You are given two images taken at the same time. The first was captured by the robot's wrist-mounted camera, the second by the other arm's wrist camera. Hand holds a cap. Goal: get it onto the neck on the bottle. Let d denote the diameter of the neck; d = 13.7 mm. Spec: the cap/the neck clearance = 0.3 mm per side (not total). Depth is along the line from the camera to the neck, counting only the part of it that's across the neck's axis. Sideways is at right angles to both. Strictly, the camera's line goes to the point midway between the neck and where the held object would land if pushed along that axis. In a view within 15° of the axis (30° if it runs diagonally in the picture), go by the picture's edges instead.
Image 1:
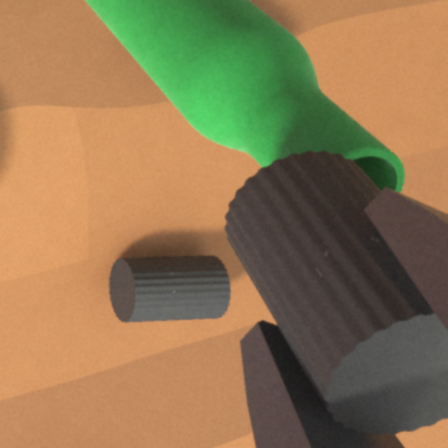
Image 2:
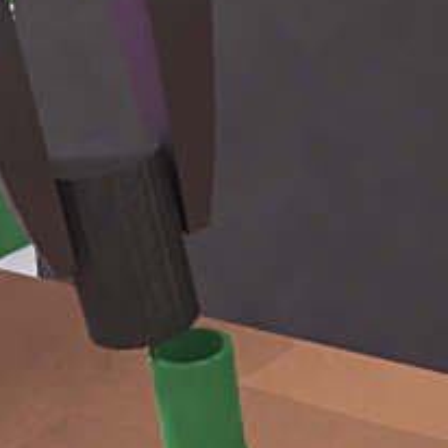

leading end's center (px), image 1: (295, 209)
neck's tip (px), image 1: (356, 192)
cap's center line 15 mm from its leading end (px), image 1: (350, 286)
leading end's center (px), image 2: (144, 321)
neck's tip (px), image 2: (190, 346)
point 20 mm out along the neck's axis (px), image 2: (173, 231)
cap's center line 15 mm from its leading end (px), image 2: (123, 239)
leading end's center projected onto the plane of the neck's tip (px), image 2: (146, 333)
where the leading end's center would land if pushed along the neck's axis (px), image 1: (287, 200)

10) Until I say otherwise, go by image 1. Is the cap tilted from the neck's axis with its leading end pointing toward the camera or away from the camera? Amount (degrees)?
0 deg

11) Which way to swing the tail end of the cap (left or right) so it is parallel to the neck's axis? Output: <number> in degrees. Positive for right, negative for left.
5

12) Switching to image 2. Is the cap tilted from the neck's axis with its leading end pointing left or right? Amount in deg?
right, 5 deg

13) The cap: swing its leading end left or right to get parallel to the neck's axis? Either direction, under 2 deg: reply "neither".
left
